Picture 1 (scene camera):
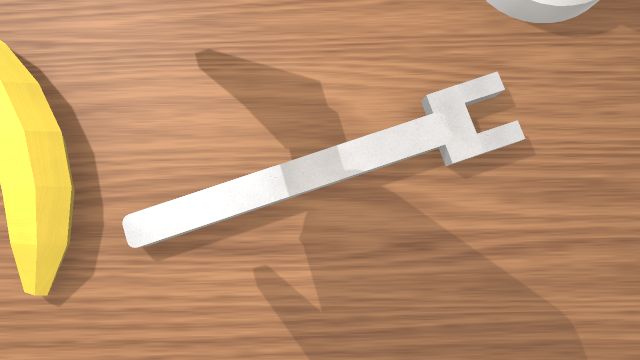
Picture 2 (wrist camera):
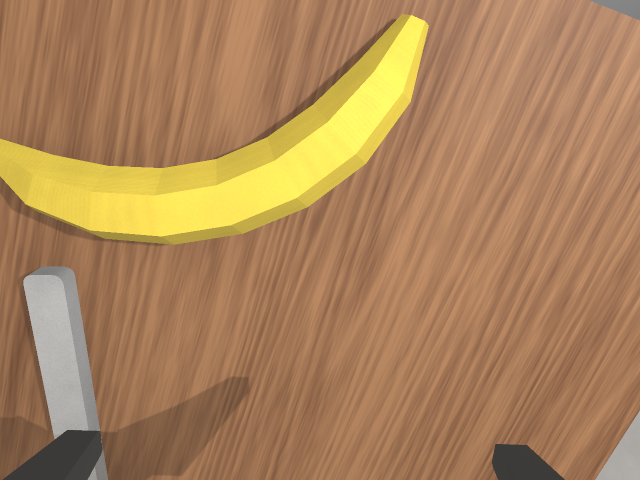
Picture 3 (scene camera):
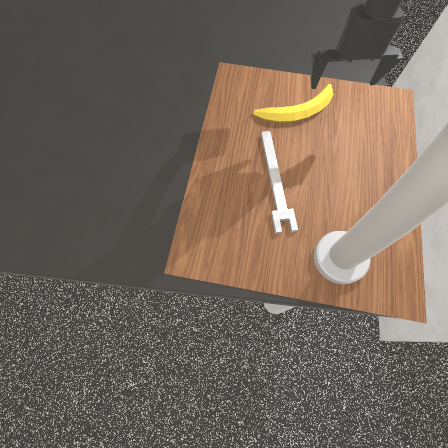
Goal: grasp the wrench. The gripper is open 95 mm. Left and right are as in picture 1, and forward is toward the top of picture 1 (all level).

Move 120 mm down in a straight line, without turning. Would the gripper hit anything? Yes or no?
Yes
